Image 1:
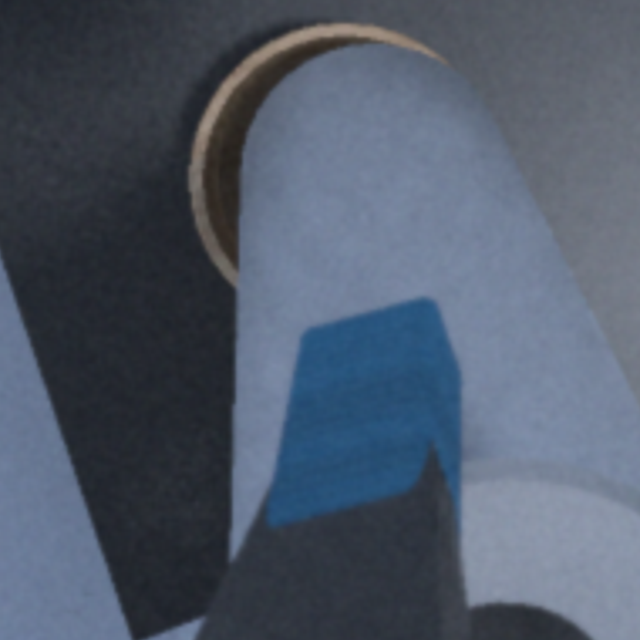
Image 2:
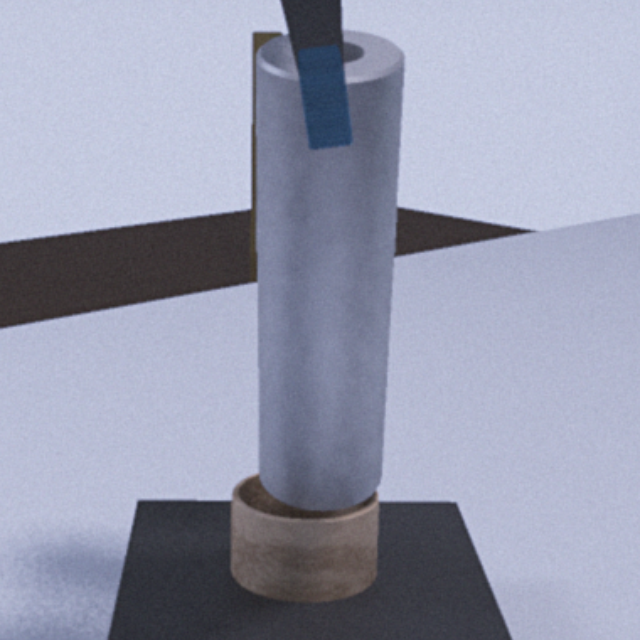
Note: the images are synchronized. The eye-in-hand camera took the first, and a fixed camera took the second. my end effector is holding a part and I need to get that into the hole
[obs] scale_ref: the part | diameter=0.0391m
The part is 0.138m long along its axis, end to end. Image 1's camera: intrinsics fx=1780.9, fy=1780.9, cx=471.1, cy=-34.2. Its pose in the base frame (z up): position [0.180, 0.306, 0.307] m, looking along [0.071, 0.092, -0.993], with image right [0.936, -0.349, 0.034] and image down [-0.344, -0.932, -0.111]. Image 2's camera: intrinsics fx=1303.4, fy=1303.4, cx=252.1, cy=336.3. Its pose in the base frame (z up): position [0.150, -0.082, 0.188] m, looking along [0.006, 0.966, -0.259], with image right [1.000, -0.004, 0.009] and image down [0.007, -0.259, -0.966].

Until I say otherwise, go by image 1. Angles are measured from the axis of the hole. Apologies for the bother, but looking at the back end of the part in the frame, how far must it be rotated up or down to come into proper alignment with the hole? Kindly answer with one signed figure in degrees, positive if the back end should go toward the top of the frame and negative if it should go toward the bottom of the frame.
+16°

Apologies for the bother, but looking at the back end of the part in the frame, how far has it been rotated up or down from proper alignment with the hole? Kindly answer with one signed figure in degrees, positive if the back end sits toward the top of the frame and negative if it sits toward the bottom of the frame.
-16°

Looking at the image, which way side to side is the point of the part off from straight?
Left
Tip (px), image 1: (373, 171)
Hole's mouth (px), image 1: (344, 176)
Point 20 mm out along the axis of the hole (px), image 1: (339, 177)
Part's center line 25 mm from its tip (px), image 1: (385, 224)
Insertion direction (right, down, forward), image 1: [-0.03, 0.11, 0.99]
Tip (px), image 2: (320, 471)
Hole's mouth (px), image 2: (305, 492)
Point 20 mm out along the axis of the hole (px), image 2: (306, 433)
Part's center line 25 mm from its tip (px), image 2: (321, 406)
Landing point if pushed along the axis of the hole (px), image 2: (319, 493)
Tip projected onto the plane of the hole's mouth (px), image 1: (374, 171)

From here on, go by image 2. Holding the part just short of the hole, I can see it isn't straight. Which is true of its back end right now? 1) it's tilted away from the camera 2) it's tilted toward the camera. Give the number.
2
